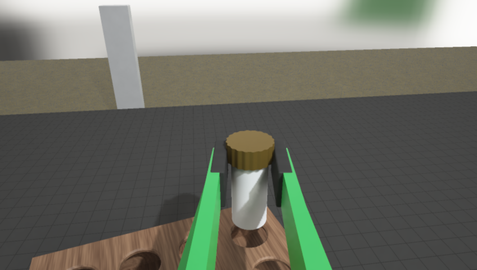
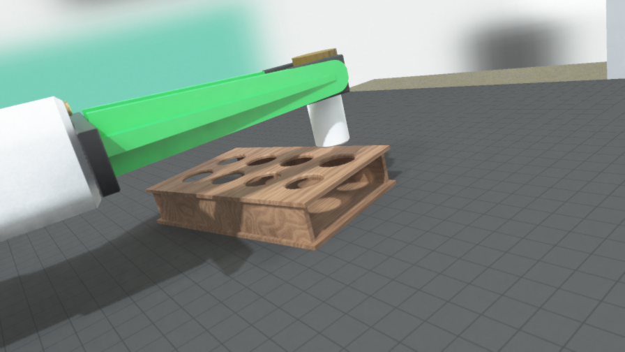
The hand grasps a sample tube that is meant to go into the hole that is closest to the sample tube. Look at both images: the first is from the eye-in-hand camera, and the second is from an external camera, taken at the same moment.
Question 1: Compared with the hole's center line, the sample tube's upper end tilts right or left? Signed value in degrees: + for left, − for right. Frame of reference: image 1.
0

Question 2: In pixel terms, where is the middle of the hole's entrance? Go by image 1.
(248, 233)

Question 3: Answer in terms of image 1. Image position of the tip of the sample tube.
(249, 219)

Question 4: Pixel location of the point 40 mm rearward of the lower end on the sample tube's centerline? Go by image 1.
(249, 156)

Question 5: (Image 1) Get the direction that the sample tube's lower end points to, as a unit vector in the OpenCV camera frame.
[0.00, 0.90, 0.44]

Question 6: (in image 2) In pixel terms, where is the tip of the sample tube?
(333, 142)

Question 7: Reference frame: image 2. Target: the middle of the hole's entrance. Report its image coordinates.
(336, 160)

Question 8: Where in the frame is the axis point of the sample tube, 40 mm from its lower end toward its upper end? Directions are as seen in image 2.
(317, 70)

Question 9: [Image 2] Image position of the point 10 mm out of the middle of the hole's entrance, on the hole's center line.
(333, 143)

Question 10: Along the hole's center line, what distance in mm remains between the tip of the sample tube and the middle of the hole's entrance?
10.1 mm

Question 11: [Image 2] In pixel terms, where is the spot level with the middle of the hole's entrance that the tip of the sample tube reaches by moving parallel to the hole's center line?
(336, 160)

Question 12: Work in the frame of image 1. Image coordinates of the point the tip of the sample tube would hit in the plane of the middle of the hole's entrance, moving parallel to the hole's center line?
(248, 233)
